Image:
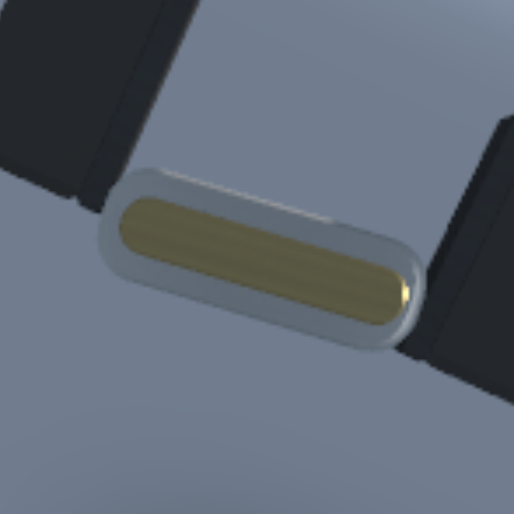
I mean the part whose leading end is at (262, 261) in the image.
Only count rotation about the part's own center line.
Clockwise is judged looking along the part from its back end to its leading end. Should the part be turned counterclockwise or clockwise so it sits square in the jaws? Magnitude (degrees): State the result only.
8 degrees counterclockwise
